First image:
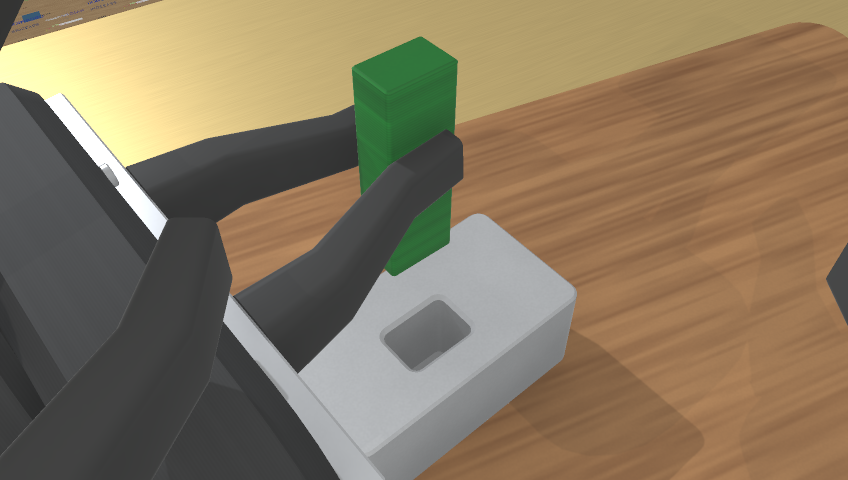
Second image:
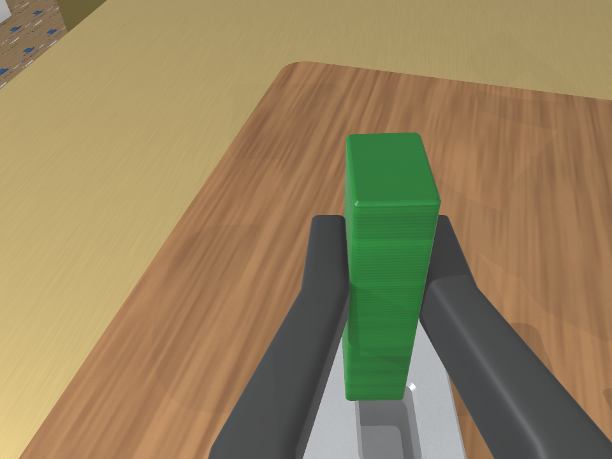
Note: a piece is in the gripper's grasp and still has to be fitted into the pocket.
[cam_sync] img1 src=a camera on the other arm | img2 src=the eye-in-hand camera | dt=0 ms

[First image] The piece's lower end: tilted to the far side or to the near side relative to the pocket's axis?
near side

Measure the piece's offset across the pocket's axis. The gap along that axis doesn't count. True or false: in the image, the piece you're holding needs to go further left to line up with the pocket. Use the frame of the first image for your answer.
False

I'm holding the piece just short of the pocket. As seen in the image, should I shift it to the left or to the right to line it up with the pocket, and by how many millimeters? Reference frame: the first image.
To the right, 4.5 mm

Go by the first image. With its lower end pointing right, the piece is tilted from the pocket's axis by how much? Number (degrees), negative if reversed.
-2

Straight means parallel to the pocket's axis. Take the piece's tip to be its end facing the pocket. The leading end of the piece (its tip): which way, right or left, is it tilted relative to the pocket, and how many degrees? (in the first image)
Left, 2°

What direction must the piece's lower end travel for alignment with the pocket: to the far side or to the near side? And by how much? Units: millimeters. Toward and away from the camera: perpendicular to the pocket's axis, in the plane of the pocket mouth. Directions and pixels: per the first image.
near side, 6.0 mm

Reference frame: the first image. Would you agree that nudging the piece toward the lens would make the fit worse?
No

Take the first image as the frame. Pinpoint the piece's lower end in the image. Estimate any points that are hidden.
[407, 246]

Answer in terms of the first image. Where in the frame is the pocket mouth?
[427, 331]

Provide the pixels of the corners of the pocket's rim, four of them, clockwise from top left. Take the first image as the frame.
[380, 335], [439, 294], [474, 327], [415, 371]

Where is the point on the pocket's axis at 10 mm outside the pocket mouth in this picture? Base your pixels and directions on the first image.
[427, 311]

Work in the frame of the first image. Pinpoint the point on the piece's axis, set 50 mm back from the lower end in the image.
[405, 88]

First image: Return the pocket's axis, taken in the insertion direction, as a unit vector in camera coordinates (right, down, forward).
[0.02, 0.65, 0.76]

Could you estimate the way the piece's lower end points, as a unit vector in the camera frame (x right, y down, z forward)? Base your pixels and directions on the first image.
[-0.01, 0.69, 0.72]

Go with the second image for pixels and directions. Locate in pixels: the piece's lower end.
[370, 363]

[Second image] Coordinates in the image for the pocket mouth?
[388, 420]

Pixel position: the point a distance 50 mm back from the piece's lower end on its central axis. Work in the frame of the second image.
[386, 196]

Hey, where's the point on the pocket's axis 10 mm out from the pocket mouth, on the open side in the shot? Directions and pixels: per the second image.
[392, 404]

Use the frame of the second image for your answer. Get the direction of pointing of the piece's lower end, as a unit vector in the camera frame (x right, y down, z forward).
[0.03, 0.74, 0.67]

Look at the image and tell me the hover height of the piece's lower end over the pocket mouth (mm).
31.1 mm

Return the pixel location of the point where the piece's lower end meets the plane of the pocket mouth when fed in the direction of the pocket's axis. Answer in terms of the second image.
[362, 420]

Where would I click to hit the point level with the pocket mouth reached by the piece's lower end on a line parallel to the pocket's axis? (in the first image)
[411, 315]

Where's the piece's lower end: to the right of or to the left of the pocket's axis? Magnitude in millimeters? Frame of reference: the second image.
left, 7.2 mm

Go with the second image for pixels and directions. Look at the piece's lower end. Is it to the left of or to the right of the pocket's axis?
left
